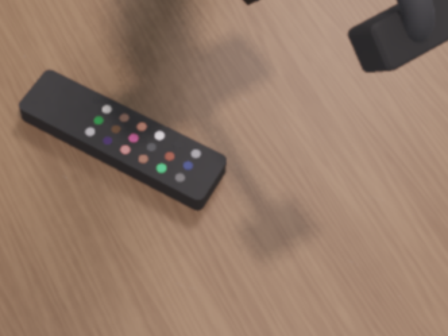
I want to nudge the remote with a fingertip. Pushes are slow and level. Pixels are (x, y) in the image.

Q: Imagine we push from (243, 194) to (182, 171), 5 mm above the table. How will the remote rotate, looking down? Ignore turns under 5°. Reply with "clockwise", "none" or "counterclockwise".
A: none
